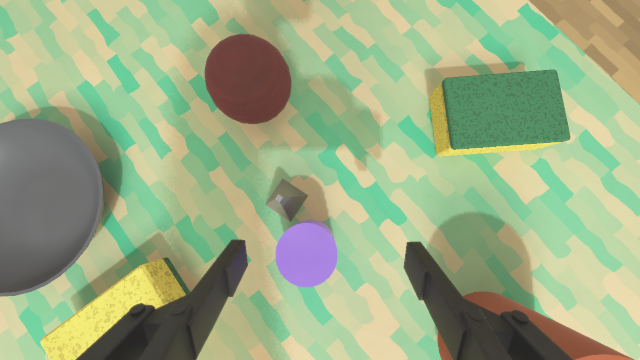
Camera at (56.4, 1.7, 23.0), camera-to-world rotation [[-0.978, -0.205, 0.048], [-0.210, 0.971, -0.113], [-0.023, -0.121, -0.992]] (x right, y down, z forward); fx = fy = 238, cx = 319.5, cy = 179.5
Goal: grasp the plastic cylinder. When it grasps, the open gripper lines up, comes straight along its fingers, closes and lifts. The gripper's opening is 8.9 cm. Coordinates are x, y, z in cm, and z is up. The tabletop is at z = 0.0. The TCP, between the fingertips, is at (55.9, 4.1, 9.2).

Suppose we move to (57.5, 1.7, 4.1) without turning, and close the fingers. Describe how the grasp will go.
A finger catches its edge, and pushes it aside.

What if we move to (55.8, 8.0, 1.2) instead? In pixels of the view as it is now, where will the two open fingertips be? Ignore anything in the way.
(266, 280) and (368, 281)

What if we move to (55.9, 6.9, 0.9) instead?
(269, 266) and (369, 267)
